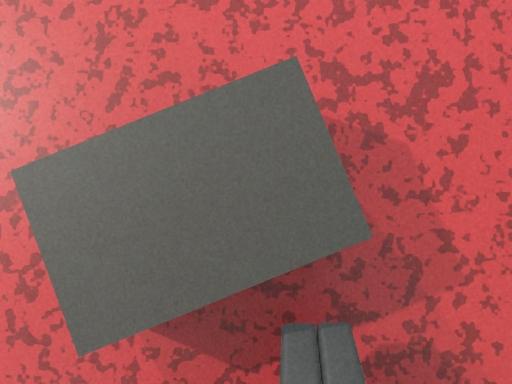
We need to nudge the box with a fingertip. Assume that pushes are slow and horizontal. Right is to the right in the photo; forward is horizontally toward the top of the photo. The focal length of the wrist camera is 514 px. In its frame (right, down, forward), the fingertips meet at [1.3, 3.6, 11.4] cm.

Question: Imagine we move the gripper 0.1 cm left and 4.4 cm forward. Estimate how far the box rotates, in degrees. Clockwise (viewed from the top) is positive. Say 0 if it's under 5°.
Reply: -39

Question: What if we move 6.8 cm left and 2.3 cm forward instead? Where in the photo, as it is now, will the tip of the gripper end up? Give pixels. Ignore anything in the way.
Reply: [16, 248]
